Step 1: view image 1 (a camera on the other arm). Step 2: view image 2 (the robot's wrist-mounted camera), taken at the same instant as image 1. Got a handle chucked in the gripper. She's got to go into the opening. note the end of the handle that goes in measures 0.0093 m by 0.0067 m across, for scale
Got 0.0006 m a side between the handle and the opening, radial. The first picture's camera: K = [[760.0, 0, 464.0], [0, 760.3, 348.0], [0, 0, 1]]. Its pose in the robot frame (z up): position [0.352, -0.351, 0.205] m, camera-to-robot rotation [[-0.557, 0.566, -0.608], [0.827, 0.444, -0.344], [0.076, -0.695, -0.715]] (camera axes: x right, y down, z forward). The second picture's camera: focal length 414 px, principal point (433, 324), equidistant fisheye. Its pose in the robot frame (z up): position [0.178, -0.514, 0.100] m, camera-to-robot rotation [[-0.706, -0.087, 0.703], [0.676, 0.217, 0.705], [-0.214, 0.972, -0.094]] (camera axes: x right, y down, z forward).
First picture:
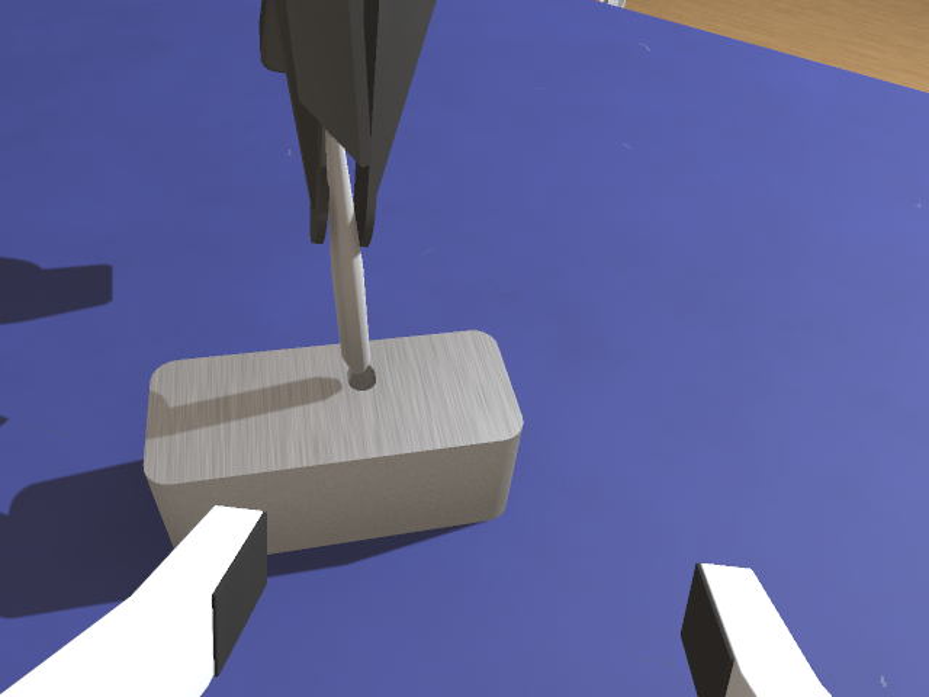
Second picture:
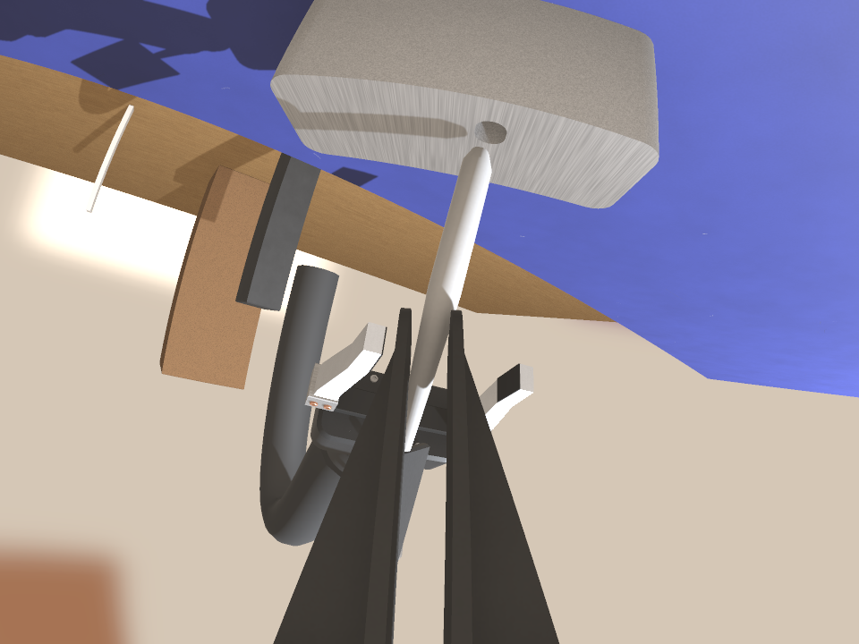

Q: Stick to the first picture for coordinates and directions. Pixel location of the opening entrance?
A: (361, 377)

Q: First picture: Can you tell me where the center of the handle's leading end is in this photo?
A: (356, 366)

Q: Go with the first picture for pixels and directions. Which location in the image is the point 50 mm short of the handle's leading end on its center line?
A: (342, 223)

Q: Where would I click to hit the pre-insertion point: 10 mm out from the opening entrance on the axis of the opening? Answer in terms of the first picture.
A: (360, 353)

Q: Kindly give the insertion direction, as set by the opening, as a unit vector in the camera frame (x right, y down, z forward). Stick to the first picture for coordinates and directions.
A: [-0.08, 0.69, 0.72]

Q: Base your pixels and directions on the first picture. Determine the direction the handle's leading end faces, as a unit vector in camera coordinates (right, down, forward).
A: [-0.04, 0.69, 0.73]

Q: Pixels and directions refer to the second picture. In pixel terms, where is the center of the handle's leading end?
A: (480, 152)

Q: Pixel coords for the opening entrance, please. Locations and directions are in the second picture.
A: (490, 133)

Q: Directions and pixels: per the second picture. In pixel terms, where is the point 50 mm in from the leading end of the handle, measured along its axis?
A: (429, 348)

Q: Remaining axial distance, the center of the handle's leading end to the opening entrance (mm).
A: 5.8 mm

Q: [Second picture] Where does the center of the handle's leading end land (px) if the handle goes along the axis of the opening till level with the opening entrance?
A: (484, 134)

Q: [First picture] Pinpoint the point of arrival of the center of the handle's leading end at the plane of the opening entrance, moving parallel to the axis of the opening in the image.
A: (357, 380)

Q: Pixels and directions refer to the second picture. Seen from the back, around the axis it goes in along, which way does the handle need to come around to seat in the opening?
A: Clockwise

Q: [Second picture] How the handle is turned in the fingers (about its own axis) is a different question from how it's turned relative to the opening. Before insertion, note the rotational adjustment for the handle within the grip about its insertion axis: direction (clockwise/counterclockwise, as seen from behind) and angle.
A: Clockwise, 21°

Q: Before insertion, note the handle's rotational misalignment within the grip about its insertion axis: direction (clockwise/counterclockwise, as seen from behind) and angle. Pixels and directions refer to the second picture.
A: Counterclockwise, 21°

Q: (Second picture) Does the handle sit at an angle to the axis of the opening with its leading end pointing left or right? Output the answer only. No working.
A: Right

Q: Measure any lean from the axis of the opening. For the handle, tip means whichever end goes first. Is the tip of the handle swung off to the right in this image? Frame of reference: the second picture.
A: Yes.

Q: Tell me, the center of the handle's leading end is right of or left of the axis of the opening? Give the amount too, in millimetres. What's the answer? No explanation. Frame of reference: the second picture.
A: Left, 1.3 mm

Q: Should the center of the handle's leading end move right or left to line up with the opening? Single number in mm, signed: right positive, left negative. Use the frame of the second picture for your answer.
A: 1.3
